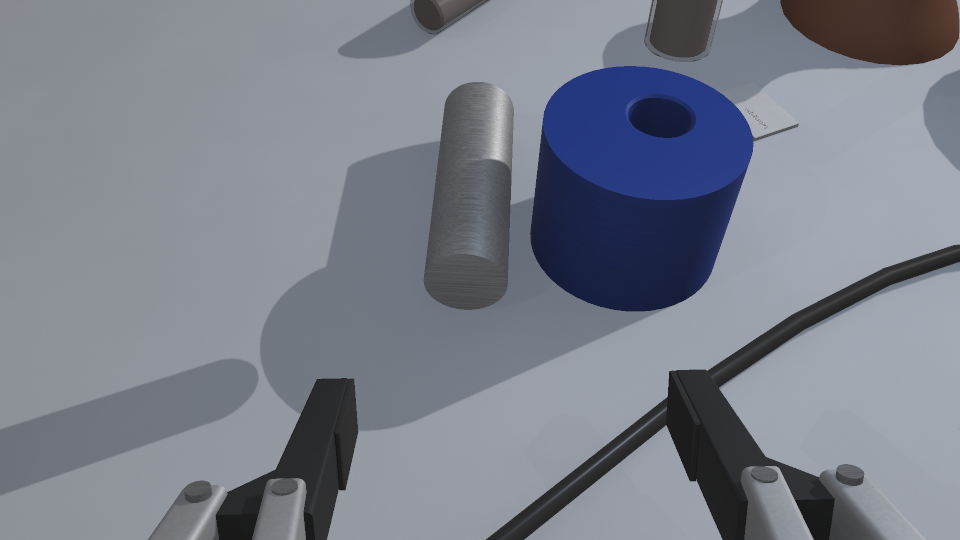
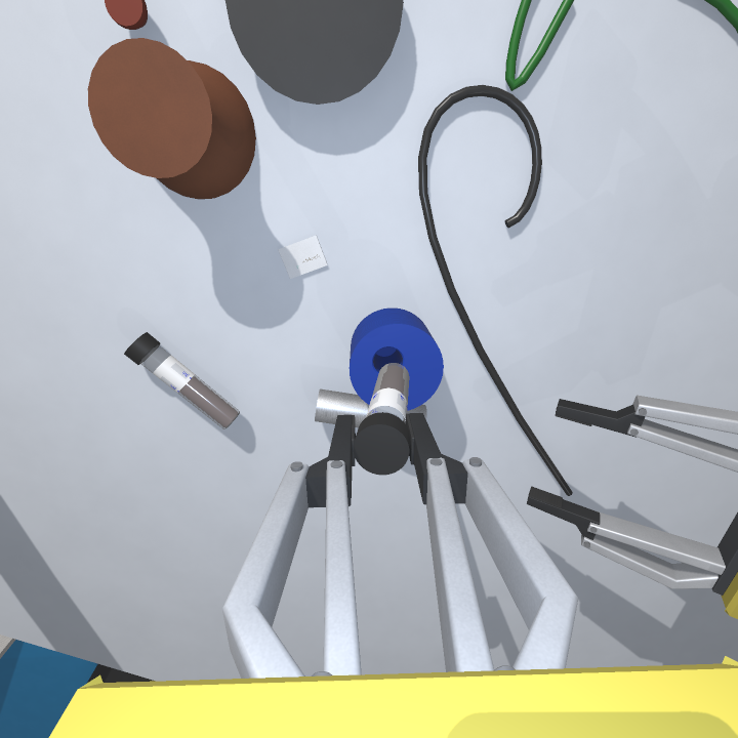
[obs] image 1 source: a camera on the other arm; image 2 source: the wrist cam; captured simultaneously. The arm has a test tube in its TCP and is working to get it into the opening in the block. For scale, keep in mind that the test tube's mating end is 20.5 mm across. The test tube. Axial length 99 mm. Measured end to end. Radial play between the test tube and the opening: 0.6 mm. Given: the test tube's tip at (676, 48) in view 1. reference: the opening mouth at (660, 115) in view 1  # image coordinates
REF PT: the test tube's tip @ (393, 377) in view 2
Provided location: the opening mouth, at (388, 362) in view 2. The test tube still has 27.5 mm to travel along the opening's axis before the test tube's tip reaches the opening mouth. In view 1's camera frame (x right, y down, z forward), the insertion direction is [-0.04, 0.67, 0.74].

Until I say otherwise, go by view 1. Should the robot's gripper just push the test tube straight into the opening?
Not yet. Tilt the test tube's back end 8 deg toward the camera, pivoting on its leading end. Shift the test tube 2.1 mm away from the camera. Then guide it straight in.
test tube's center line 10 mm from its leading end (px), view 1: (683, 17)
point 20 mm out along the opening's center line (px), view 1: (672, 64)
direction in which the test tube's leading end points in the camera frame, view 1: [-0.07, 0.76, 0.64]
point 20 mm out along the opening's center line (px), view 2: (390, 371)
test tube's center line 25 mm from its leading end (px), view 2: (391, 390)
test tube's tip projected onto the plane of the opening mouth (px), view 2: (390, 363)
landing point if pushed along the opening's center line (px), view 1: (659, 118)
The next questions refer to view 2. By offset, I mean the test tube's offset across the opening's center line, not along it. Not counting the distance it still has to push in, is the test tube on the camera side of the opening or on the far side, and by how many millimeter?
On the far side, 1.2 mm.
